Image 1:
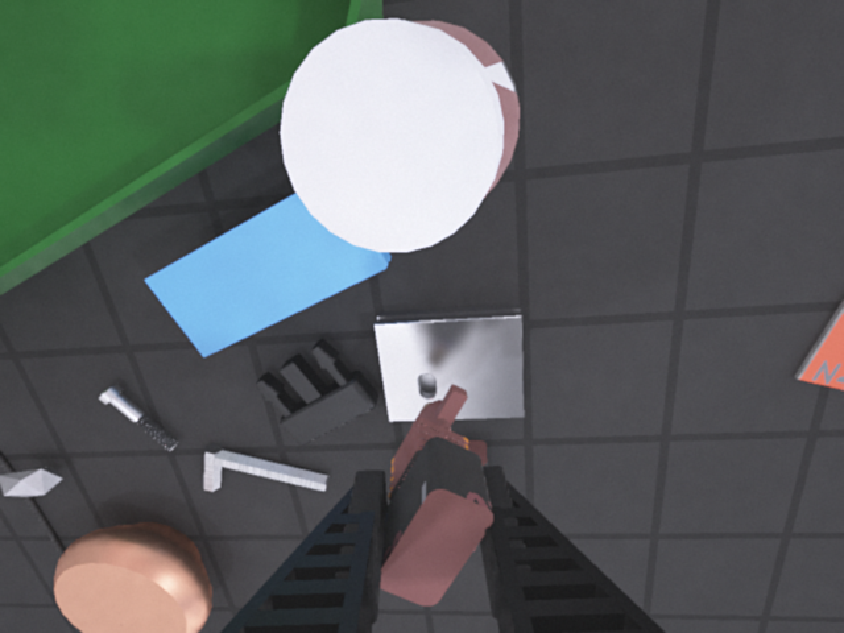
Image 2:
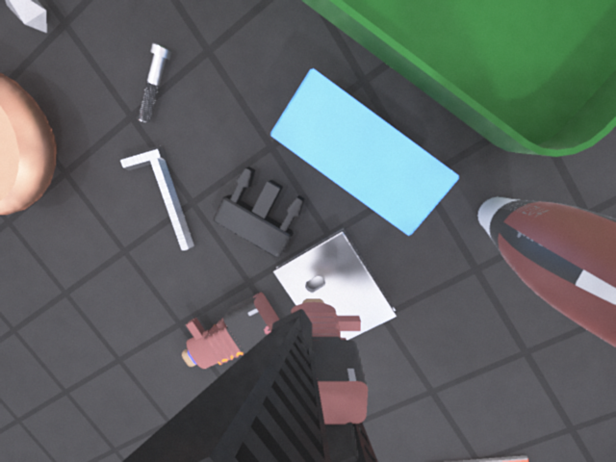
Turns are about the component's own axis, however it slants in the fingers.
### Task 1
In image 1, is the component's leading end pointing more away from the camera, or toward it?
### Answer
Away

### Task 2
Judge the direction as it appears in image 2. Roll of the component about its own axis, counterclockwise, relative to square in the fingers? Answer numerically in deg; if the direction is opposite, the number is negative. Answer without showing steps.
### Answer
-30
